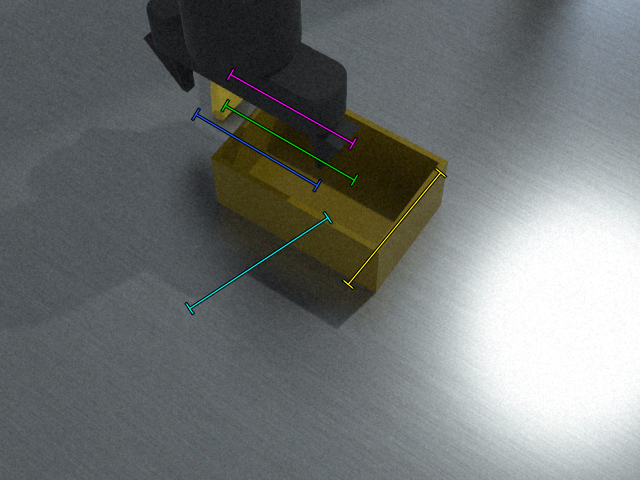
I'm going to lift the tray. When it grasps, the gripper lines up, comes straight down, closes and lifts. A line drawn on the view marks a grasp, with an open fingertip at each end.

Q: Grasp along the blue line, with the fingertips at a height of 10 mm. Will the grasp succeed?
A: Yes
